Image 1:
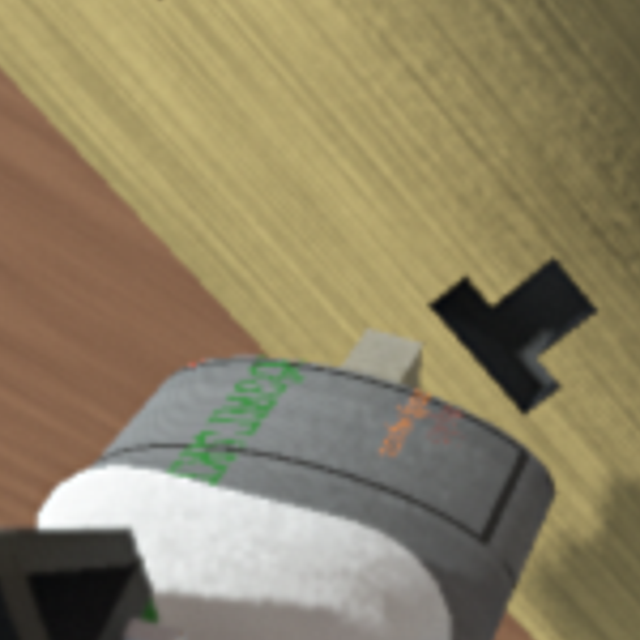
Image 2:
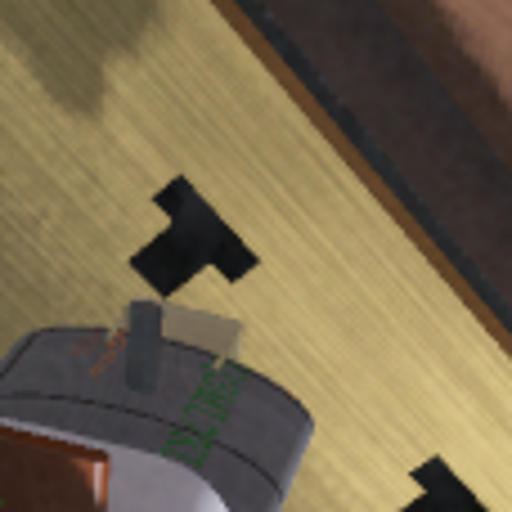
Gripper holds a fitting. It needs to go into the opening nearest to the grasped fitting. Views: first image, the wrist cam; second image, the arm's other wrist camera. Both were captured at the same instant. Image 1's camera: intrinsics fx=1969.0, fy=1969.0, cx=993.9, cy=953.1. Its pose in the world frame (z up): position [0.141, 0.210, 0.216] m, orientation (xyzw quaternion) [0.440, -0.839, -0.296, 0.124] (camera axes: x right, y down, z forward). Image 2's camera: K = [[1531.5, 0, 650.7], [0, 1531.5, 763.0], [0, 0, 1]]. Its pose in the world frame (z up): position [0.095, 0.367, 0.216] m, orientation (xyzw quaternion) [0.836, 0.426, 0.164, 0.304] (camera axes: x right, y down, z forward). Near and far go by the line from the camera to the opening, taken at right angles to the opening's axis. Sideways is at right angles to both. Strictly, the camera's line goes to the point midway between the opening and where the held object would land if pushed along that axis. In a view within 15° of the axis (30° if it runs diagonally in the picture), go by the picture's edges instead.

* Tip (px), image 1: [391, 397]
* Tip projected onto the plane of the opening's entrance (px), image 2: [230, 266]
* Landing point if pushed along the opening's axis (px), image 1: [467, 300]
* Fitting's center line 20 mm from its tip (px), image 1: [319, 513]
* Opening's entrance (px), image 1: [525, 323]

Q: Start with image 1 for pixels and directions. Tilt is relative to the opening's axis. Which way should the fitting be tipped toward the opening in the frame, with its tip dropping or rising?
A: dropping

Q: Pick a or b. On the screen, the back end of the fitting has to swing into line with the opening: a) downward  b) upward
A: b
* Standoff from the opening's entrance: 22.4 mm
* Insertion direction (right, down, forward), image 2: [-0.02, -0.65, 0.76]

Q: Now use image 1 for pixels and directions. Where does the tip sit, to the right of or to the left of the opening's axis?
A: Left

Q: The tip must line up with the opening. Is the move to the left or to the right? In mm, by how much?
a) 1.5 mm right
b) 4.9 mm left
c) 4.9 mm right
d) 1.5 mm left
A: c

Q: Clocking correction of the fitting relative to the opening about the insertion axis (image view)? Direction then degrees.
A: CW 39 deg
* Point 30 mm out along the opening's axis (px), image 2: [116, 371]
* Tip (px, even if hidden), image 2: [187, 354]
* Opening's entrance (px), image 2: [183, 249]
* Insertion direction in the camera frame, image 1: [0.05, -0.61, 0.79]

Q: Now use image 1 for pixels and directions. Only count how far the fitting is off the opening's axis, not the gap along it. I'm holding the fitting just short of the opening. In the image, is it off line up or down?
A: up

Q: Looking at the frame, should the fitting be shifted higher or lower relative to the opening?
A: Lower
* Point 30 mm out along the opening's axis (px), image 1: [430, 462]
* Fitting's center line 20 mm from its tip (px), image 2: [132, 446]

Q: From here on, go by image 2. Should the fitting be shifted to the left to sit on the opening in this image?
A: Yes

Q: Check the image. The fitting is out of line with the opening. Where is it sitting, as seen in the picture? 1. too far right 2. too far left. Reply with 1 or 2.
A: 1
